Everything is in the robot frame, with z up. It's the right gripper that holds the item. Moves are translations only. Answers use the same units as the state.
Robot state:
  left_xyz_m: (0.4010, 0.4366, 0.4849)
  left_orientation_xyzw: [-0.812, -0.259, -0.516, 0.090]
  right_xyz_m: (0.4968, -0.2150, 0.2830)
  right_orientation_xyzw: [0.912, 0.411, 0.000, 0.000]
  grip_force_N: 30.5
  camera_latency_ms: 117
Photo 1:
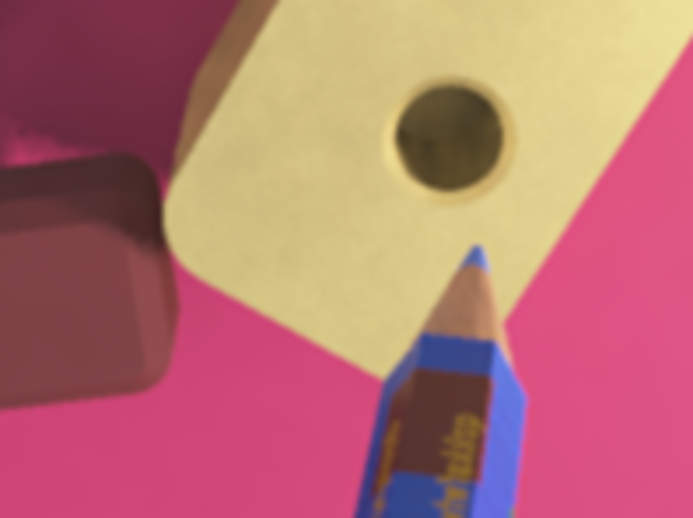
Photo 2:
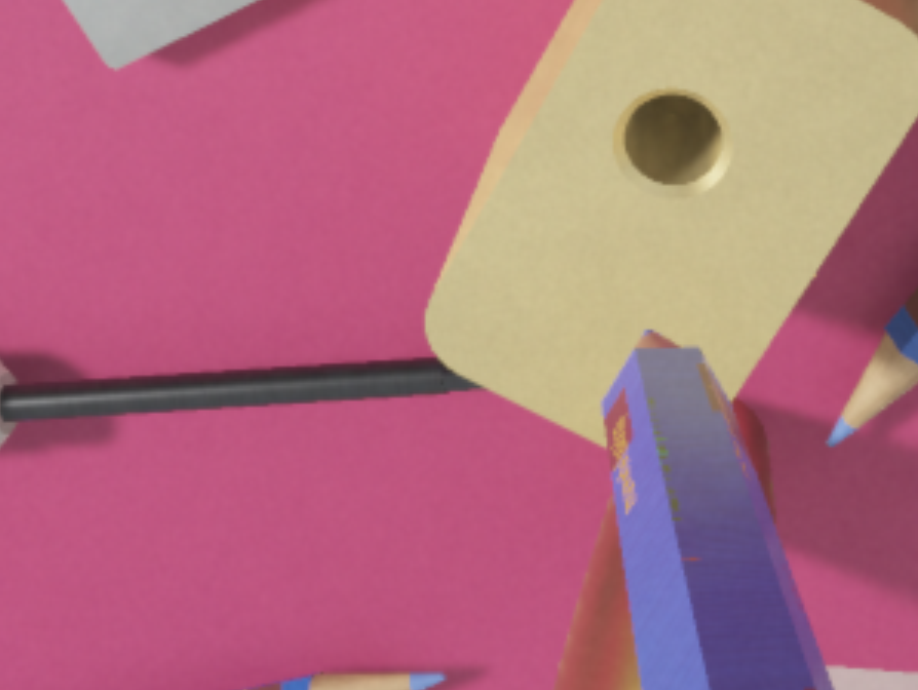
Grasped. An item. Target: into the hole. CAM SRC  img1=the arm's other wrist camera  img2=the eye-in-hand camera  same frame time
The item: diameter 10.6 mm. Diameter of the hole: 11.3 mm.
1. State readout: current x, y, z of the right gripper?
(0.4968, -0.2150, 0.2830)
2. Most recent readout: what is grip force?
30.5 N
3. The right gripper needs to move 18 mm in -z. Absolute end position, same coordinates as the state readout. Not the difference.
(0.4968, -0.2150, 0.2650)
